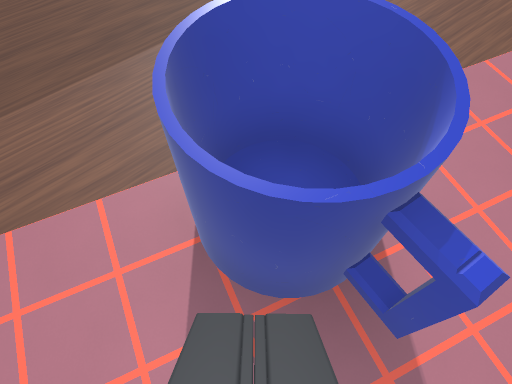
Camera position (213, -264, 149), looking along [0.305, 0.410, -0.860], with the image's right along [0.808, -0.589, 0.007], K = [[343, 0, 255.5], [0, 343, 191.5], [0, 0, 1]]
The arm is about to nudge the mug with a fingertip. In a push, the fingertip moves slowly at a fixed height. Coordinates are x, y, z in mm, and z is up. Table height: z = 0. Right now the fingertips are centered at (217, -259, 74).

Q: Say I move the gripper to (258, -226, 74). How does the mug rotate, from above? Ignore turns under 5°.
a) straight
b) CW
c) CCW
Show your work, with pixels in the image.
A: The push goes from (253, 360) to (305, 151).
In the image, it goes mostly up.
The center of mass is at (300, 177). Projected to the push's height, it's at (316, 106).
The push's line passes through the center of mass.
Pushing up, through the center of mass, slides it with almost no turn.
Answer: a

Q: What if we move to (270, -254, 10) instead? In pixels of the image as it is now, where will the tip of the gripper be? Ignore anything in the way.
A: (352, 276)

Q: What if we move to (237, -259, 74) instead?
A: (330, 297)

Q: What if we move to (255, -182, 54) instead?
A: (216, 111)

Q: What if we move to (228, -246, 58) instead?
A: (260, 291)

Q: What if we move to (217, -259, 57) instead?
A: (253, 366)

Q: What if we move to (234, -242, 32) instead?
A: (265, 290)
